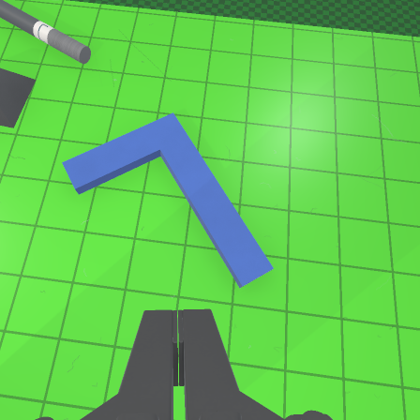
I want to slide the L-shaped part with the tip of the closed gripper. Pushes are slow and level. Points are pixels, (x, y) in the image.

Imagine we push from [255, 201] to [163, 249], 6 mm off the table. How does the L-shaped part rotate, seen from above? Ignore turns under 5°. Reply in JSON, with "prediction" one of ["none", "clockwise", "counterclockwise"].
{"prediction": "clockwise"}
